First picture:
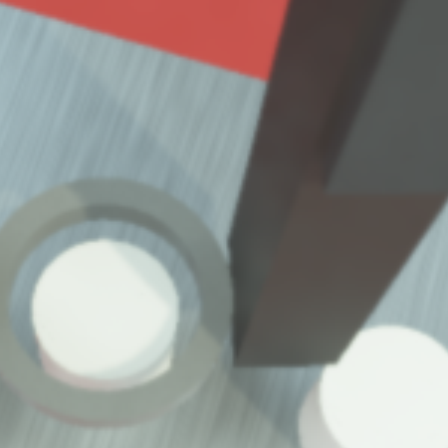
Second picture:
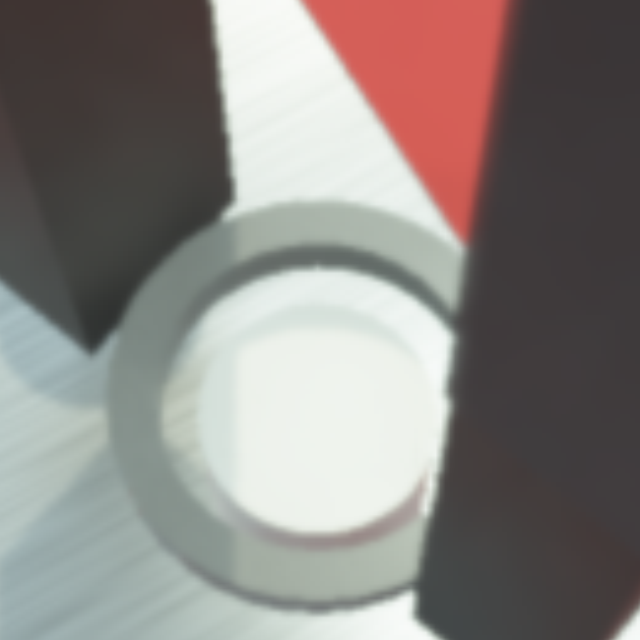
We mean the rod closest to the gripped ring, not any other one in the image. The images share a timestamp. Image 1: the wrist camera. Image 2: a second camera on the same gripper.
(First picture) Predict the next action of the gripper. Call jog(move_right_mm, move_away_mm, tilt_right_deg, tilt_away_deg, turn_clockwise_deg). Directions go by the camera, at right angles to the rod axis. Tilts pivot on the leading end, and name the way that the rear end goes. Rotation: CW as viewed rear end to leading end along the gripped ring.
jog(0.1, 0.0, 0, 0, 0)
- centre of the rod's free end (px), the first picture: (105, 308)
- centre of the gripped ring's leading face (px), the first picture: (105, 308)
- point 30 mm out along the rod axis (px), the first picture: (103, 208)
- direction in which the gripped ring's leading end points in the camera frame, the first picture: [-0.03, 0.26, 0.97]
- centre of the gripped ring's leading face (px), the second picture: (319, 415)
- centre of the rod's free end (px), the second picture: (318, 415)
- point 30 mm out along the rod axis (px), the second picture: (314, 251)
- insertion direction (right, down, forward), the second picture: [-0.03, 0.26, 0.97]
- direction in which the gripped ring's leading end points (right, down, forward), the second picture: [-0.03, 0.26, 0.97]
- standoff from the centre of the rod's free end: 0 mm
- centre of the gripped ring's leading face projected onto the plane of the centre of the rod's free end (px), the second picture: (319, 416)
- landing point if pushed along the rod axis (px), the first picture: (105, 308)
